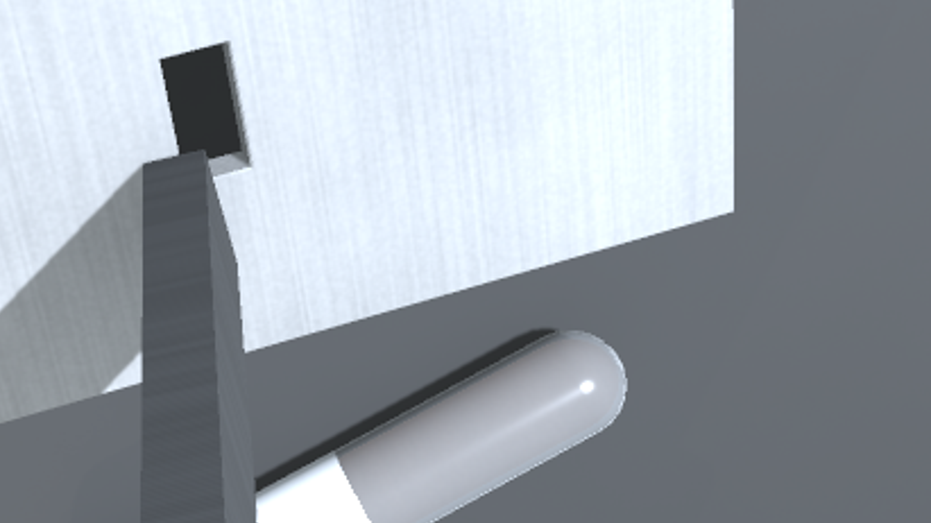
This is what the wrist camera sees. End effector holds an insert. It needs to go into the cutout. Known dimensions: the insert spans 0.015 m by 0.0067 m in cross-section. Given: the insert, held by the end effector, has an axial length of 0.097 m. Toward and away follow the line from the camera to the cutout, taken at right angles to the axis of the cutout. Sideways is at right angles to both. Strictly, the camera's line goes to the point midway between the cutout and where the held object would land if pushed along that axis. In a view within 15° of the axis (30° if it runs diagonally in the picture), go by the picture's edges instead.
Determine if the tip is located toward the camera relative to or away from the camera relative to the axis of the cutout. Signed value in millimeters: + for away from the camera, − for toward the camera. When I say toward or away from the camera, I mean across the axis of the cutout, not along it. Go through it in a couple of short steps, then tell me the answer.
Tip at (191, 213), cutout at (206, 115)
Gap along the axis ≈ 1.1 mm
Pushed straight in, it lands at (188, 208)
Its miss has a component of 76.7 px away from the camera
Scale that way ≈ 7.88 px/mm
Offset = 76.7 / 7.88 = 9.7 mm
Answer: 9.7

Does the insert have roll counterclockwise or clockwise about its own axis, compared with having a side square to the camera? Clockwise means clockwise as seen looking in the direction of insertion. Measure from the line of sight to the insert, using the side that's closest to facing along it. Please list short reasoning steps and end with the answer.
Across its tip, its midline runs from (161, 220) to (221, 207)
Square to the camera, that would run from (160, 215) to (222, 212)
So it's rolled about 12° counterclockwise
Answer: Counterclockwise

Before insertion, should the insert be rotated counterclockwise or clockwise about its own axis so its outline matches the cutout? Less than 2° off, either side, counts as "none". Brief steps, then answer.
Across its tip, its midline runs from (161, 220) to (221, 207)
Matched to the cutout, that would run from (160, 218) to (221, 208)
So it's rolled about 4° counterclockwise
Answer: Clockwise
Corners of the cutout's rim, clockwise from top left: (159, 60), (228, 42), (251, 167), (185, 185)
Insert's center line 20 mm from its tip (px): (195, 324)
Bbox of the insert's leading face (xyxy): [143, 149, 237, 275]
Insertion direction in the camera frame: [-0.24, -0.48, 0.84]
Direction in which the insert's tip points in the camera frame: [-0.04, -0.50, 0.86]
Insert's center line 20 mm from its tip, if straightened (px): (237, 318)
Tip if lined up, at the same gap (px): (209, 120)
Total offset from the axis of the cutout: 11.4 mm
